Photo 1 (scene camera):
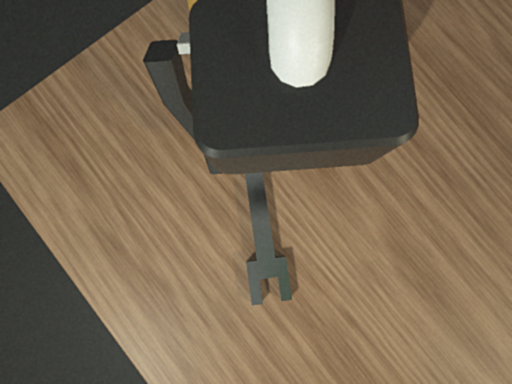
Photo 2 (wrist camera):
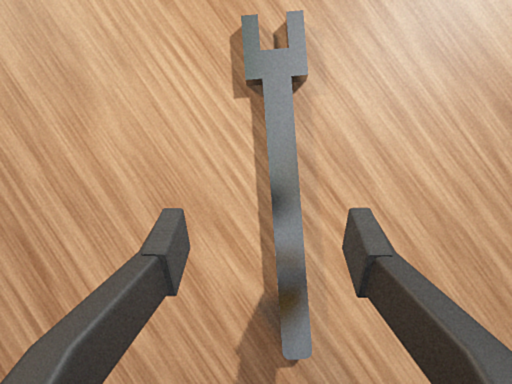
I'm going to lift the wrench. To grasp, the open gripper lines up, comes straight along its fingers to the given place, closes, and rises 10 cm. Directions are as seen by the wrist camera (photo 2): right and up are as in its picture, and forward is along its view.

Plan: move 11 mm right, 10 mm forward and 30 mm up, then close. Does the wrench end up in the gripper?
No.

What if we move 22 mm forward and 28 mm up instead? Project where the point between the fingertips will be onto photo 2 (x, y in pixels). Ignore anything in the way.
(264, 171)

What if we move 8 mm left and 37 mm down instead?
(247, 307)

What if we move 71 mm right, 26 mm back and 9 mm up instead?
(454, 214)

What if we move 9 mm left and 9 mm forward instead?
(246, 226)
